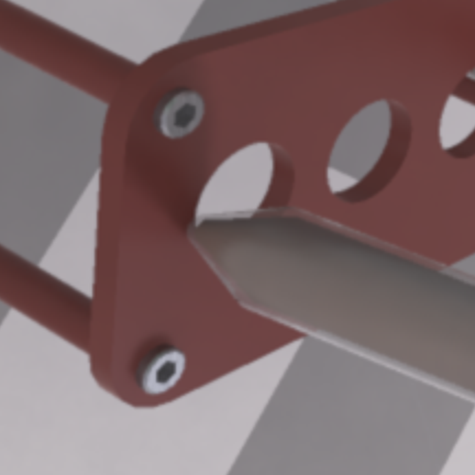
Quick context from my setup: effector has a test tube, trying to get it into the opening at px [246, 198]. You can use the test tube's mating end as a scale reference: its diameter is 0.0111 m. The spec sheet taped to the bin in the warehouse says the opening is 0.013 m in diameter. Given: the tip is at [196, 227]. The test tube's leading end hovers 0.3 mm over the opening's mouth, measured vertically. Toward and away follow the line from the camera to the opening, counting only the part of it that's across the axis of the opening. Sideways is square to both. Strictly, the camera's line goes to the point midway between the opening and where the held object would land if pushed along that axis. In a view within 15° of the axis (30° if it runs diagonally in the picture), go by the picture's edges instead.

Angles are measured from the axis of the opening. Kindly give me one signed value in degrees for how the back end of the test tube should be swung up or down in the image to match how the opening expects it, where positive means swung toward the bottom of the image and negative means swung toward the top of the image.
+5°

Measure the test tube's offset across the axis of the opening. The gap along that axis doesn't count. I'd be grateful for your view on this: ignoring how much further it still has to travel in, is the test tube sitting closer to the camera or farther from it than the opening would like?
closer

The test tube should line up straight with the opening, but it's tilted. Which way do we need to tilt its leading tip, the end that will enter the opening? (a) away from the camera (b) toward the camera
a

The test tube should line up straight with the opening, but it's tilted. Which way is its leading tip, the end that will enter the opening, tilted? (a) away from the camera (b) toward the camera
b

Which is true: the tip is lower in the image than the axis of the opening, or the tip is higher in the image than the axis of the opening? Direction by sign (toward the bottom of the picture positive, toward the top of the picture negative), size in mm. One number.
4.9

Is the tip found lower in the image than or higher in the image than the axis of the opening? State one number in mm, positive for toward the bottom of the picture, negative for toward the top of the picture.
4.9

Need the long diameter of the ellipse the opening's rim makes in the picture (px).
126 px

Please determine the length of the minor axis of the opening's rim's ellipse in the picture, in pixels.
79 px

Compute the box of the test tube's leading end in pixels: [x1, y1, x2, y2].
[186, 214, 206, 239]

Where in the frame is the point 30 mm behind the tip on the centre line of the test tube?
[432, 321]

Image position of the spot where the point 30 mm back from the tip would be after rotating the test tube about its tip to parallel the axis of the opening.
[402, 339]

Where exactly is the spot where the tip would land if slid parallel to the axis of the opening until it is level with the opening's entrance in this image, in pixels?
[194, 226]
